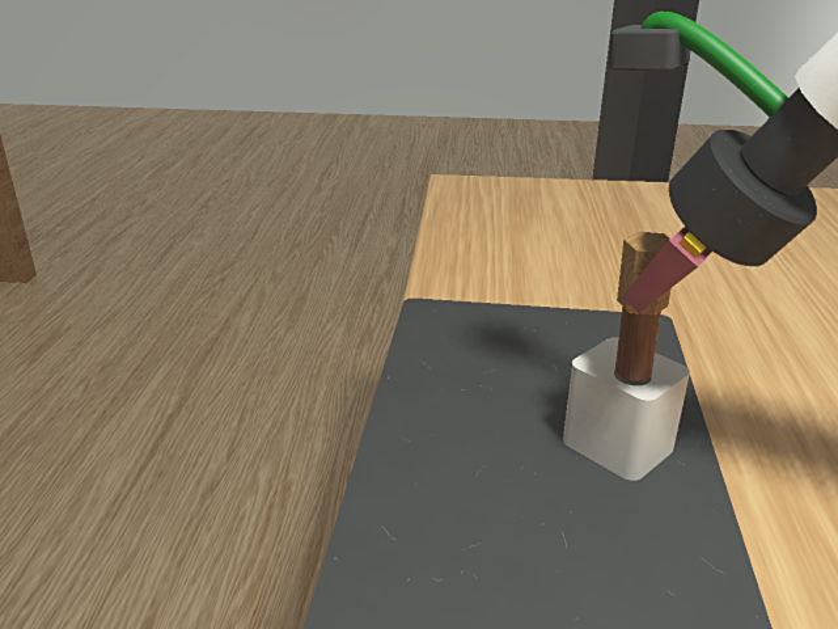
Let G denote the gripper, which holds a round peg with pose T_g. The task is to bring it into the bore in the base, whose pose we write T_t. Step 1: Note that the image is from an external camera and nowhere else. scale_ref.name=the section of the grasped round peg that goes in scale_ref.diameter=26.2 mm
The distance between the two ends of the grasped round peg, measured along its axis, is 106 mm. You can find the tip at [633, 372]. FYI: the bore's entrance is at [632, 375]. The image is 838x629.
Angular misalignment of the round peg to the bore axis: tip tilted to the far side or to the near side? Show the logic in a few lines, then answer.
If it were straight, the round peg would be seen about 58° from end-on
It's seen about 56° from end-on
Its rear end leans 58 - 56 = 2° to the near side, so its tip points to the far side
Answer: Far side
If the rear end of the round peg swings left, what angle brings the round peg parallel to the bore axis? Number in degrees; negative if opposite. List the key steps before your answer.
Tip at [633, 372]
50 mm back along its center line: [640, 313]
If it were straight, that would be at [643, 312]
The difference has a component of 2.2 px left
At about 1.49 px/mm, that's 2.2 / 1.49 = 1.5 mm
Its rear end leans asin(1.5 / 50) = 2° that way, so its tip points right
Answer: -2
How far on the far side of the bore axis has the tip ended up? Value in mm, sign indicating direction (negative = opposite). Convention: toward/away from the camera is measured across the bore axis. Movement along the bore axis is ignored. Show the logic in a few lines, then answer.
Tip at [633, 372], bore at [632, 375]
Gap along the axis ≈ 2.3 mm
Pushed straight in, it lands at [632, 375]
Its miss has a component of 0.0 px to the far side
Scale that way ≈ 0.73 px/mm
Offset = 0.0 / 0.73 = 0.0 mm
Answer: 0.0
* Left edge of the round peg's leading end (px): [617, 370]
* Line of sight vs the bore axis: 58 degrees
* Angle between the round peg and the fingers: 33 degrees
